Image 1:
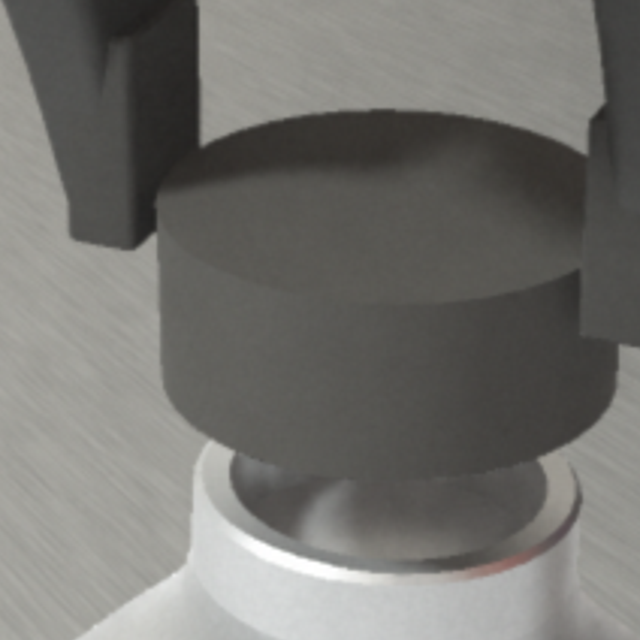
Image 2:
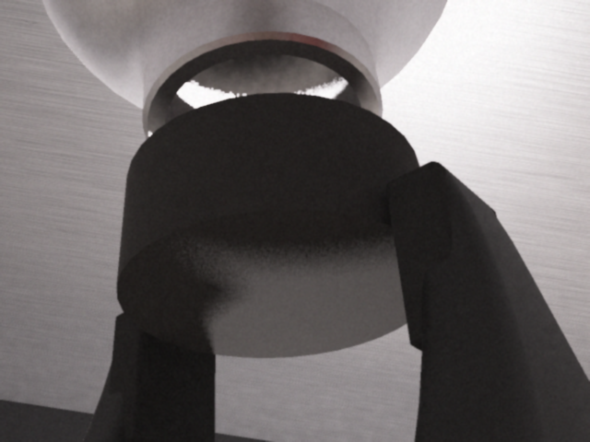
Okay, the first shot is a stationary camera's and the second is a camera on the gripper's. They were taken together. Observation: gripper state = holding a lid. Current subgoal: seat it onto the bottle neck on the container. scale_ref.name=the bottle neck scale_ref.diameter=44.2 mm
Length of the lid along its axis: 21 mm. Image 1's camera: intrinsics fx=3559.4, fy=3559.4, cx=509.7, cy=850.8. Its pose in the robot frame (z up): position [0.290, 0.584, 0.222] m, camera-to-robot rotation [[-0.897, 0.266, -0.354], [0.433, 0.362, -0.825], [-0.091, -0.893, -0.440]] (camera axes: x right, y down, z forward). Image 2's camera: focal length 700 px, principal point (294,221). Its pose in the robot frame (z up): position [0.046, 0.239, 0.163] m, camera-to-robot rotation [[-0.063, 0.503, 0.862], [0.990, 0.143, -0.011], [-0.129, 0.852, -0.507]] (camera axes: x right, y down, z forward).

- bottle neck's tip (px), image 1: (388,477)
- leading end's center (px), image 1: (390,374)
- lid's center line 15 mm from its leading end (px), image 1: (391,249)
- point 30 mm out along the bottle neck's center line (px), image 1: (402,235)
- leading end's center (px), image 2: (274,191)
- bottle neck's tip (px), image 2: (264,128)
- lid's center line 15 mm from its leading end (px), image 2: (278,267)
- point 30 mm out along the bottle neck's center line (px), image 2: (277,269)
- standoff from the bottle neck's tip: 14 mm
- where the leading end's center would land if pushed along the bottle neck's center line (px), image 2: (269,132)
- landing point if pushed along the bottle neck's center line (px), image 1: (383,482)

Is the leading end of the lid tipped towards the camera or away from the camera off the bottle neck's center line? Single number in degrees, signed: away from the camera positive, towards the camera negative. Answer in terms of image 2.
-1

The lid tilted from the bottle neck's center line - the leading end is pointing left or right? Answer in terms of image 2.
right

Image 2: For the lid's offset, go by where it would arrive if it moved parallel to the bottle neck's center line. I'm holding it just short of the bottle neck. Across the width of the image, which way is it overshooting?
To the right.

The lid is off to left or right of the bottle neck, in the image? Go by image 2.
Right

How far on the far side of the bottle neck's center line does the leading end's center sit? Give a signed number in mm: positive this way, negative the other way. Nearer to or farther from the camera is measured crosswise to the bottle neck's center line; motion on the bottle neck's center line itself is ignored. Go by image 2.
1

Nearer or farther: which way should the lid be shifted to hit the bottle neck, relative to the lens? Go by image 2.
Nearer

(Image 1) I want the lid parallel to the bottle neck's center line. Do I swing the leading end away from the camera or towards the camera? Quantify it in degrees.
1 degree away
